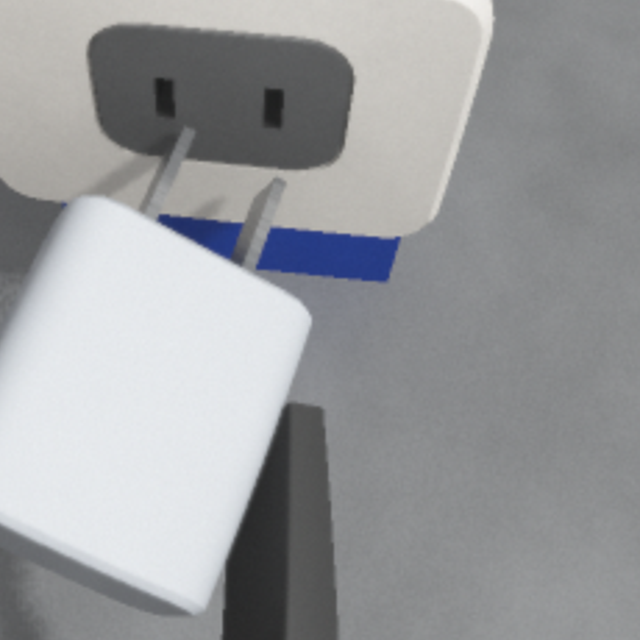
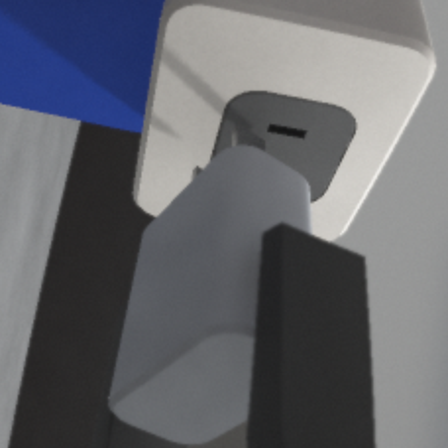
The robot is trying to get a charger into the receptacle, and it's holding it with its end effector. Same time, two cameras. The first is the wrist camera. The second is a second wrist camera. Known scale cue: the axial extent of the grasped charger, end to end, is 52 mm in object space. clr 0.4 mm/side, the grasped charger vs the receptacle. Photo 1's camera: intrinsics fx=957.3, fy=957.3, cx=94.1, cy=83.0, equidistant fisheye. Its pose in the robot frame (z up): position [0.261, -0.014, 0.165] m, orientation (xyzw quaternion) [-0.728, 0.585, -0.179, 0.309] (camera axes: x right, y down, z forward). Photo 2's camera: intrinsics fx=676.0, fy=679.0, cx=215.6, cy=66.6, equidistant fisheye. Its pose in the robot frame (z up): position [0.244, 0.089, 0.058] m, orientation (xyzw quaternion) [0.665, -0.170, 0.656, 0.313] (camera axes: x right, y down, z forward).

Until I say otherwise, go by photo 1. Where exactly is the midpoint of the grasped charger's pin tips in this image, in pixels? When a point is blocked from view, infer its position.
(226, 163)
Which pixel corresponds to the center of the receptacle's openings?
(218, 103)
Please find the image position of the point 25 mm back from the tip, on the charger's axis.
(152, 339)
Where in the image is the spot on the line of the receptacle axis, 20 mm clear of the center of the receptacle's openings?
(193, 250)
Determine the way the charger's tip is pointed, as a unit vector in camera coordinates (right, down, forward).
[0.39, -0.72, 0.57]
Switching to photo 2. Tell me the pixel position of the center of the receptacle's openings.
(278, 153)
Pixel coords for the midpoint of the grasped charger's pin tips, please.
(228, 154)
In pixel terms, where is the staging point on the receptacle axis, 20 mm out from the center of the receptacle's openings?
(275, 242)
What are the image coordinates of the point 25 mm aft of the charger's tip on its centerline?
(220, 252)
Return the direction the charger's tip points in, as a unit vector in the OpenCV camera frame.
[0.07, -0.51, 0.86]
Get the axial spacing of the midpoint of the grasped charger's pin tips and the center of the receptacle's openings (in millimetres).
1.6
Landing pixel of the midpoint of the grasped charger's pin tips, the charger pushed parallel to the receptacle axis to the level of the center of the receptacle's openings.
(228, 148)
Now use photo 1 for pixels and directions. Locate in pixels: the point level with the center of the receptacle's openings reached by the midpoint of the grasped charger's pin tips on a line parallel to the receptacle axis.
(228, 153)
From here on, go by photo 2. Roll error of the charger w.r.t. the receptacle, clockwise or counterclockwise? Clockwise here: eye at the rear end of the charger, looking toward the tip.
Clockwise
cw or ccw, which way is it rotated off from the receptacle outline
cw
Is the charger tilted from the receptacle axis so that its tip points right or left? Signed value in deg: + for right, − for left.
-1.1
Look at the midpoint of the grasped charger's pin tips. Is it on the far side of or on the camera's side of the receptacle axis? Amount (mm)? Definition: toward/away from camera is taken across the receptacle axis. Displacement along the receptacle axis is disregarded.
0.5 mm to the camera's side
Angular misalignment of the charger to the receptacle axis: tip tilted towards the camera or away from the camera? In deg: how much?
11.2° away
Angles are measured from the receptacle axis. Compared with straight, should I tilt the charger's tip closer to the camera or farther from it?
Closer to the camera.
